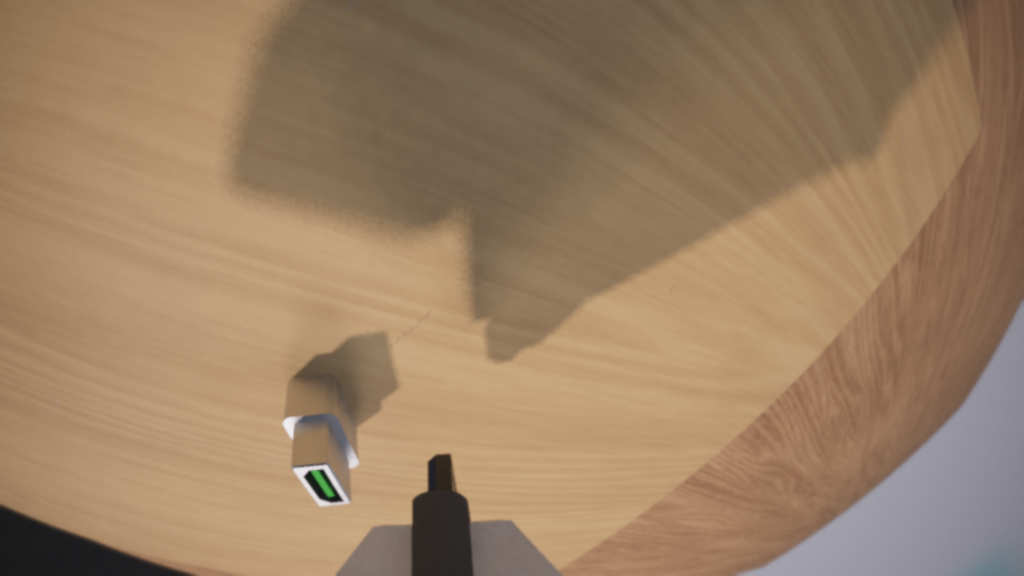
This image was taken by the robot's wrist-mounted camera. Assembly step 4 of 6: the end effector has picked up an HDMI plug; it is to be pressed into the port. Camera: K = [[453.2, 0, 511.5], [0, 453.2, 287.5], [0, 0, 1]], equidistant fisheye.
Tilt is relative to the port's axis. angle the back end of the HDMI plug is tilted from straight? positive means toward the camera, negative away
+3°
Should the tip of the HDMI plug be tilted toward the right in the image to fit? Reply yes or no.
no
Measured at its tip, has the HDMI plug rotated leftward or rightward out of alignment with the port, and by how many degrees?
Rightward, 9°
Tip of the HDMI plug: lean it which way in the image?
Left
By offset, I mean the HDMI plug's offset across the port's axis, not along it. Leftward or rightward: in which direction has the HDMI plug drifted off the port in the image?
Rightward
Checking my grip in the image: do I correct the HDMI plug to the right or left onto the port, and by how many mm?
Left, 23.3 mm
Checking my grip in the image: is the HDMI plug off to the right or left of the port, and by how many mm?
Right, 23.3 mm
